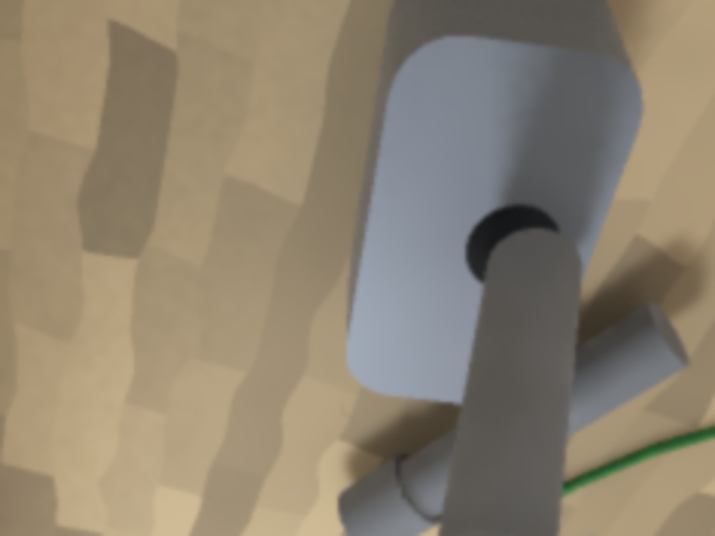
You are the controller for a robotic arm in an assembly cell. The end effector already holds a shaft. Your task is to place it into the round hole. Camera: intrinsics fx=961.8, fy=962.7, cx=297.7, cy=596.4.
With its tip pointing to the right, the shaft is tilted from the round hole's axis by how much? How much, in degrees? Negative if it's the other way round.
+10.1
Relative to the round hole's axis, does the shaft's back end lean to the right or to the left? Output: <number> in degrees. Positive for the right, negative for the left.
-10.1
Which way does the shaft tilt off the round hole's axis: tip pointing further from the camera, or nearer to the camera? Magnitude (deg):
0.1° nearer
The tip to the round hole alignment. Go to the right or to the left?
left
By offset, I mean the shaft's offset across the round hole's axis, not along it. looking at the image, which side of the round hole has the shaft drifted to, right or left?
right
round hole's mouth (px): (512, 248)
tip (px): (534, 270)
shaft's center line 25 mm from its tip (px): (521, 363)
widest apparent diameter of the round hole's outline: 99 px
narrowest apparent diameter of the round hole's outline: 82 px
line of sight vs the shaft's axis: 34.6°
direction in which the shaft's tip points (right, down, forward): [0.22, -0.79, 0.57]
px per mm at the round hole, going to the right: 5.8
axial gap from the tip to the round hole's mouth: 6.1 mm
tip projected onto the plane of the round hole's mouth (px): (530, 251)
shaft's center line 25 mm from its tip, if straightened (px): (549, 358)
